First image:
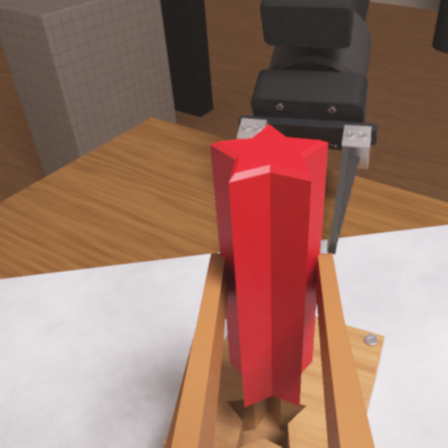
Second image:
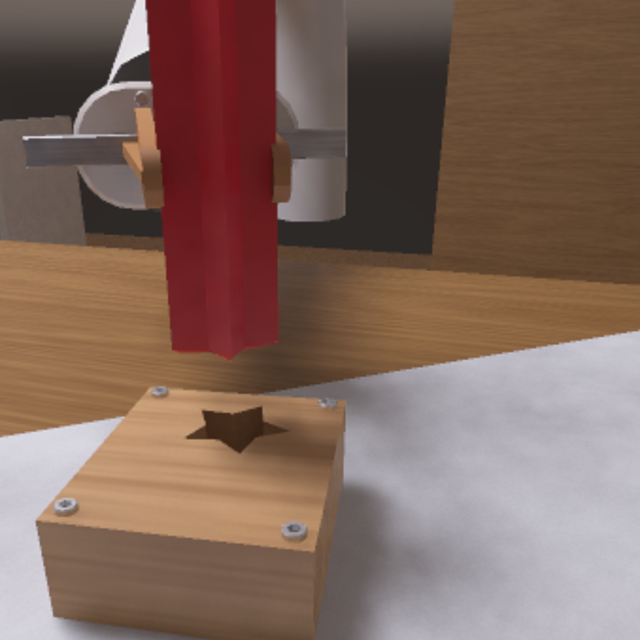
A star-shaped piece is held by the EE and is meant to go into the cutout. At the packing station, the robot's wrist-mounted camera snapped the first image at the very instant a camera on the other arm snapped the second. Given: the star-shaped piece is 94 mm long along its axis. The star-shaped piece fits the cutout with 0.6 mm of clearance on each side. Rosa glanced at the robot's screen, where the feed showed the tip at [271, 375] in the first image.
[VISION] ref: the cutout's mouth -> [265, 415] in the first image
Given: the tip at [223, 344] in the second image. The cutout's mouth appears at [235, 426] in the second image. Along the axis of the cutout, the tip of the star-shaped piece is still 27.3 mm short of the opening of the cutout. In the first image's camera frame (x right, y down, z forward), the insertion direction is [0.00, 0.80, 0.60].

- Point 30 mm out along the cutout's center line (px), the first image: [264, 370]
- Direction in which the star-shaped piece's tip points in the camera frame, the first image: [0.00, 0.80, 0.60]
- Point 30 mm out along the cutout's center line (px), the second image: [231, 335]
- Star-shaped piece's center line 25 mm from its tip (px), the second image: [219, 259]
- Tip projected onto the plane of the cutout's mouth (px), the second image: [227, 426]
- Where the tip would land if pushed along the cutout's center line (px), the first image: [272, 417]

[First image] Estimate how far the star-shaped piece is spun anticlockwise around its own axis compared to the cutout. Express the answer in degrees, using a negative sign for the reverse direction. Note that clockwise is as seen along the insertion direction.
5

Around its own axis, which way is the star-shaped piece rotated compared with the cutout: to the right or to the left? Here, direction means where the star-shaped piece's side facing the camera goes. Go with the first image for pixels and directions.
Right

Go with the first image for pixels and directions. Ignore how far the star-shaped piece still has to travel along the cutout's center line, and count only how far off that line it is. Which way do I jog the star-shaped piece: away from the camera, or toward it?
away

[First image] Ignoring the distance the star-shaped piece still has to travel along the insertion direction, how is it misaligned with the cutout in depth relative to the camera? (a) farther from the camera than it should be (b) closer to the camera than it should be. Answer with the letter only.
b
